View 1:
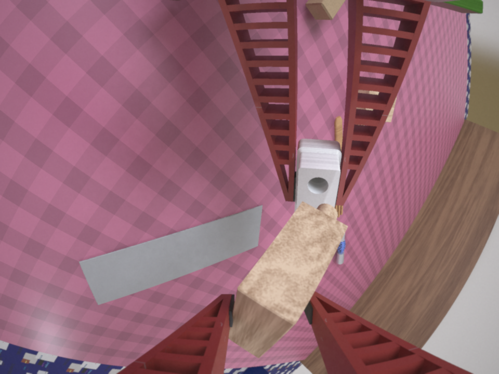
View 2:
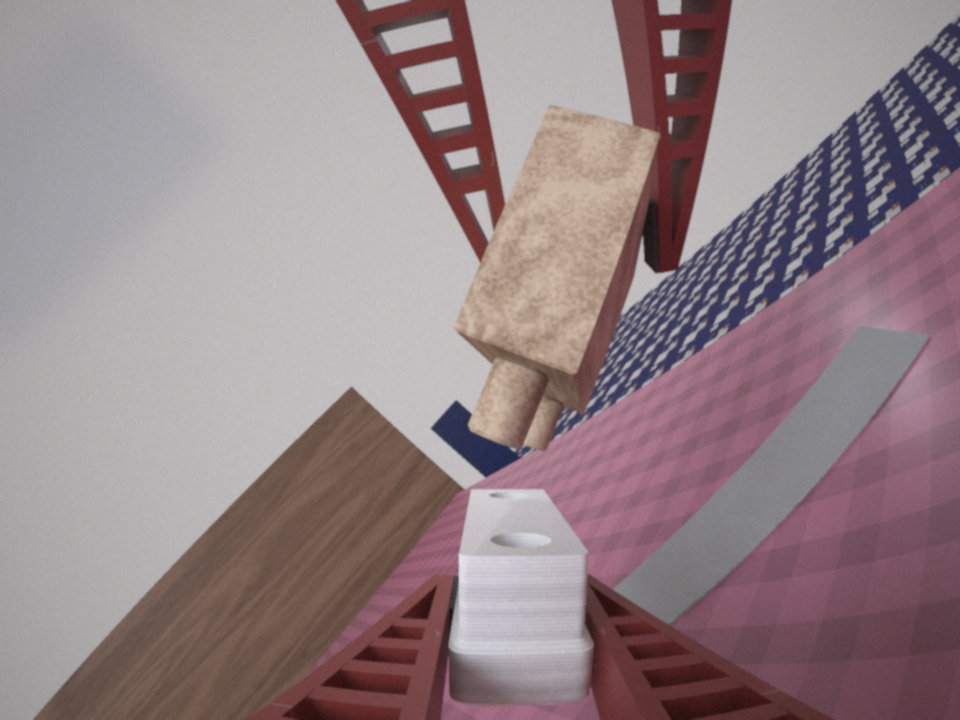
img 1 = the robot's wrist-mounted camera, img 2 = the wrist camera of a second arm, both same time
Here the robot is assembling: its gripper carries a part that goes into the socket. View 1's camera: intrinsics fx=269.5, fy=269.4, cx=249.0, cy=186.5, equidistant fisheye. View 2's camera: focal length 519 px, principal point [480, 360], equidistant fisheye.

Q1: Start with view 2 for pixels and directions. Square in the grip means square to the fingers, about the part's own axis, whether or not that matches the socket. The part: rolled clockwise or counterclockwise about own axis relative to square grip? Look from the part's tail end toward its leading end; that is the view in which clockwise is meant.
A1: clockwise
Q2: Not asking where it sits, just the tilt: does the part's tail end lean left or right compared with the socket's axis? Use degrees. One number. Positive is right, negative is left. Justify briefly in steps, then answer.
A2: Leading end at [514, 443]
50 mm back along its center line: [604, 210]
If it were straight, that would be at [513, 191]
The difference has a component of 90.3 px right
At about 4.9 px/mm, that's 90.3 / 4.9 = 18.4 mm
Its tail end leans asin(18.4 / 50) = 22° that way, so its leading end points left
Answer: 22
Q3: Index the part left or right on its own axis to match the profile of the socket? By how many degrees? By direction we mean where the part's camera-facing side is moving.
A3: right, 13°
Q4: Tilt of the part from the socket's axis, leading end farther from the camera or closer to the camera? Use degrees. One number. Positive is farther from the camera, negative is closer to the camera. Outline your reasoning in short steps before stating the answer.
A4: If it were straight, the part would be seen about 86° from end-on
It's seen about 88° from end-on
Its tail end leans 88 - 86 = 2° farther from the camera, so its leading end points closer to the camera
Answer: -2
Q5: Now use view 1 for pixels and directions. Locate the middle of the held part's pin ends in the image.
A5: [312, 240]
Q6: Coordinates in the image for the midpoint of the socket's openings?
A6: [313, 219]
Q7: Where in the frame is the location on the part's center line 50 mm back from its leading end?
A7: [251, 333]
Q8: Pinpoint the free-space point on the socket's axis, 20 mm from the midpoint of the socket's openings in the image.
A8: [312, 252]
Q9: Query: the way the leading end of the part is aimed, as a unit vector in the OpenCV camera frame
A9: [0.55, -0.56, 0.62]
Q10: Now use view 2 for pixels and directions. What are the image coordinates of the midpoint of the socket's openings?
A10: [513, 513]
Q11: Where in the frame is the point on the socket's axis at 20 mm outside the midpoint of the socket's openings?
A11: [514, 408]
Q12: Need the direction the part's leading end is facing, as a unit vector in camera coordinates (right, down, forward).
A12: [-0.38, 0.92, -0.09]
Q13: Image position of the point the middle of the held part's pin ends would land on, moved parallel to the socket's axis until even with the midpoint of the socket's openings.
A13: [513, 513]
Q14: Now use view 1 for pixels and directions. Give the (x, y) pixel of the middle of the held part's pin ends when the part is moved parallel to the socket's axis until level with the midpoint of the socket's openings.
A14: [314, 219]
